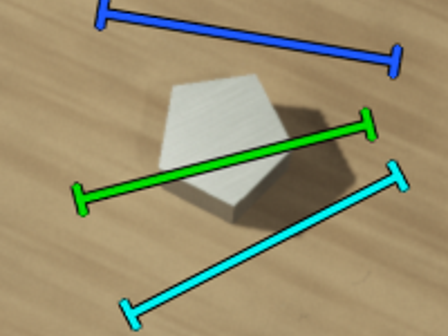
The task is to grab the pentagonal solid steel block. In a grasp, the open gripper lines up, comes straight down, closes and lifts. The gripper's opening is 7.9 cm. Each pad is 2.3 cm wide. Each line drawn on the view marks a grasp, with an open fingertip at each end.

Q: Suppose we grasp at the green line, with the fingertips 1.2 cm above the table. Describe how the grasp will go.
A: It's held firmly, and lifts cleanly.
